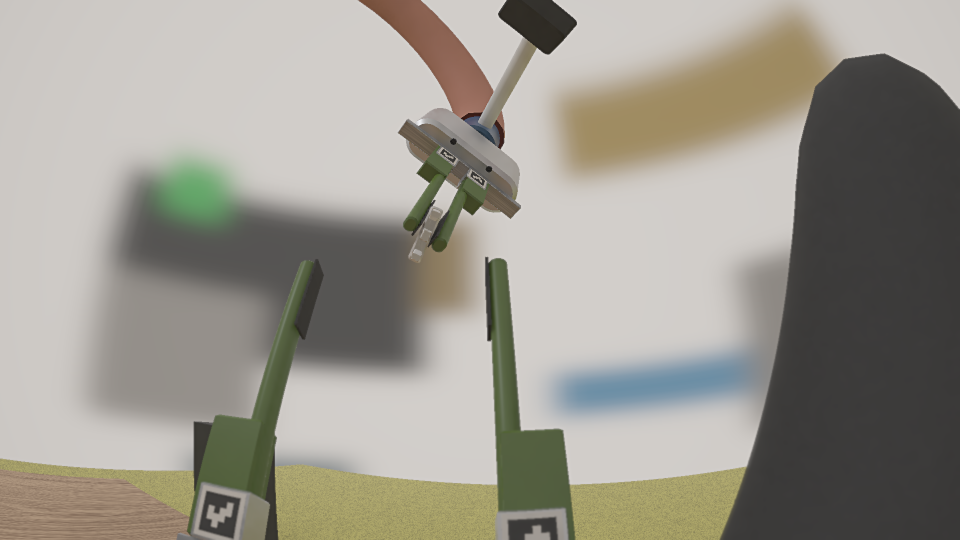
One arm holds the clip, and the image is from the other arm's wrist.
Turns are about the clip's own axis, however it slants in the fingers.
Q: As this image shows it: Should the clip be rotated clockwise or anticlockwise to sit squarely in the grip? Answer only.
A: clockwise
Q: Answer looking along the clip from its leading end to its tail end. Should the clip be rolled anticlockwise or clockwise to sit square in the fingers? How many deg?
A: 12° clockwise
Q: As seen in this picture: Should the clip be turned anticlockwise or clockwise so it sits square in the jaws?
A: clockwise
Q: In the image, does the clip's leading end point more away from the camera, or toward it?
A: toward
